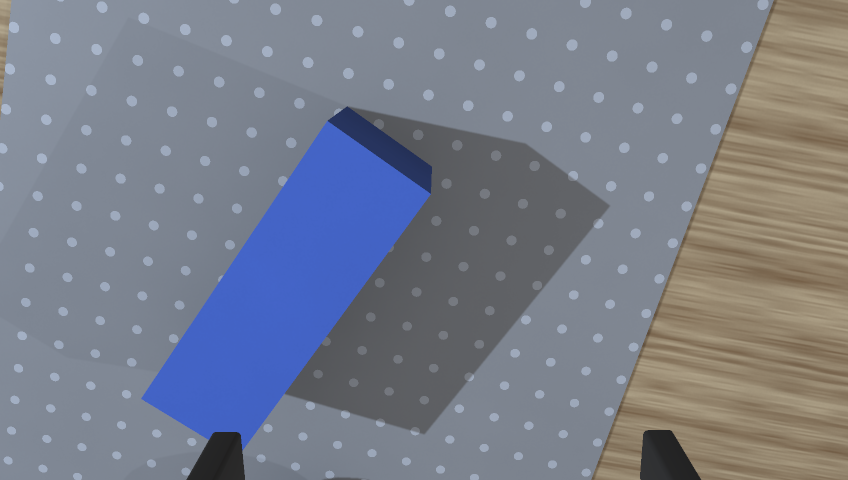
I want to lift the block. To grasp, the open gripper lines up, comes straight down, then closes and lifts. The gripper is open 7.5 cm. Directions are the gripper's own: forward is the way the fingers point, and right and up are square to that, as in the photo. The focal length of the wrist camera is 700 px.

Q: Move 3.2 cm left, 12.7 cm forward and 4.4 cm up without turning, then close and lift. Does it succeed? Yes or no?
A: No

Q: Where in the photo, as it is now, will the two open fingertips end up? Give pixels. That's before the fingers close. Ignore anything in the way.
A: (237, 137) and (452, 134)
